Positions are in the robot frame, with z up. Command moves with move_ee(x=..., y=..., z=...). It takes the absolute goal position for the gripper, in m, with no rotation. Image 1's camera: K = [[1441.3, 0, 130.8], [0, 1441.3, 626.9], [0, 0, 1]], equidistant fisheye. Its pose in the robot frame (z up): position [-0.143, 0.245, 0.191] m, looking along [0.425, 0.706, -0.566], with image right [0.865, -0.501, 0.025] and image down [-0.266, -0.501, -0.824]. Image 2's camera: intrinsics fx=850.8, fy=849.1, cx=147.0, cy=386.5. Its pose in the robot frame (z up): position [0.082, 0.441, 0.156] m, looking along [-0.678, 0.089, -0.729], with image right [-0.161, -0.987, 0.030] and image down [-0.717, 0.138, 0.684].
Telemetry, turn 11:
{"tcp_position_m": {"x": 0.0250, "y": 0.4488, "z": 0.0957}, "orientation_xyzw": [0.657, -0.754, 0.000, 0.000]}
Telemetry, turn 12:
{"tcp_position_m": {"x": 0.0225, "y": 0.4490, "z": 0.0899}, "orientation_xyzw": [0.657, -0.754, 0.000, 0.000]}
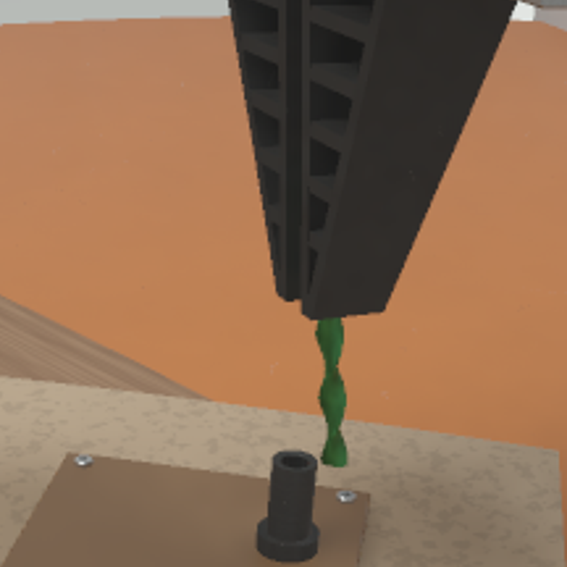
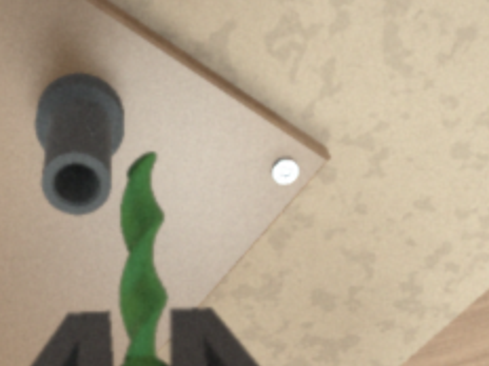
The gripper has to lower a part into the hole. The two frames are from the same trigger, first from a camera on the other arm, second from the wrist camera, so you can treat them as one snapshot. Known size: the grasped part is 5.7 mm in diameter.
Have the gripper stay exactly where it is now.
move_ee(x=0.0225, y=0.4490, z=0.0899)
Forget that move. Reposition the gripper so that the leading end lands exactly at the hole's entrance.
move_ee(x=0.0196, y=0.4586, z=0.0868)
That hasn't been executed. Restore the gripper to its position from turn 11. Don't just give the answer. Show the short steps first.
Now at {"x": 0.0225, "y": 0.4490, "z": 0.0899}
Move by {"x": 0.0025, "y": -0.0002, "z": 0.0058}
x: 0.0225 + 0.0025 = 0.0250
y: 0.4490 - 0.0002 = 0.4488
z: 0.0899 + 0.0058 = 0.0957
=> move_ee(x=0.0250, y=0.4488, z=0.0957)
